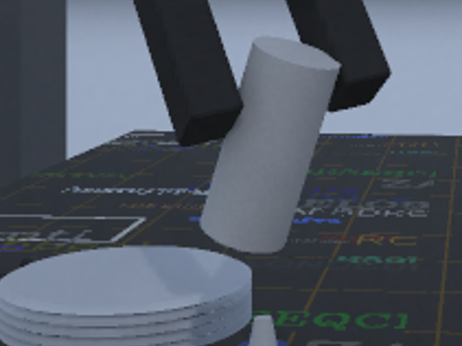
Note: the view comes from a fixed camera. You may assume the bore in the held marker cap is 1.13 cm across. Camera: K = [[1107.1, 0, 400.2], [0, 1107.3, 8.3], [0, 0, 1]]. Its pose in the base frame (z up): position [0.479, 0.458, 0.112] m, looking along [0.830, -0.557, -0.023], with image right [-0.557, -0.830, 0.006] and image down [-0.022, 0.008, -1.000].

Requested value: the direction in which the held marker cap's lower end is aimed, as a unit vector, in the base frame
[0.29, 0.16, -0.94]
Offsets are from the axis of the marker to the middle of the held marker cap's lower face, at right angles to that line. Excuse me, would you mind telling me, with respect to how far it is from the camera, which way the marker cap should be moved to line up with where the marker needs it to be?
Nearer the camera
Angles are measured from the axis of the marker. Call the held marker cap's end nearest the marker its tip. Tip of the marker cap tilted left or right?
Left
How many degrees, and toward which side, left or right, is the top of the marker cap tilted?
16 degrees, right
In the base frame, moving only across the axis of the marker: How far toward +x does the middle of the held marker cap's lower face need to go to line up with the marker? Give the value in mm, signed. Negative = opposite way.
-3.4
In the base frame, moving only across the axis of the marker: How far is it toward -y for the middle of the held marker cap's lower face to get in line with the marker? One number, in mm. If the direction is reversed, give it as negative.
2.3
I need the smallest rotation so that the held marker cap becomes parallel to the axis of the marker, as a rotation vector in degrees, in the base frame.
[-9, 17, 0]
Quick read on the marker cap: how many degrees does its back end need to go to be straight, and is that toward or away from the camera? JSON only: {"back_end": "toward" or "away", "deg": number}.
{"back_end": "away", "deg": 11}
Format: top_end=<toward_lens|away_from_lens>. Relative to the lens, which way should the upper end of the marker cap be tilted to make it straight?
top_end=away_from_lens
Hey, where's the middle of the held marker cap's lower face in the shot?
(242, 233)
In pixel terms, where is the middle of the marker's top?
(263, 317)
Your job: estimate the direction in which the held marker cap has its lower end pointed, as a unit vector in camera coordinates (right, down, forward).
[-0.30, 0.94, 0.18]
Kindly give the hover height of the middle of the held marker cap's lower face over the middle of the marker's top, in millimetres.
14.3
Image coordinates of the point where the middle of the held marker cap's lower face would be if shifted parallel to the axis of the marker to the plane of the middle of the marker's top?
(242, 314)
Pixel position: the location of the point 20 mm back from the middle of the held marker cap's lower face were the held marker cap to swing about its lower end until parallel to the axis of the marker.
(242, 118)
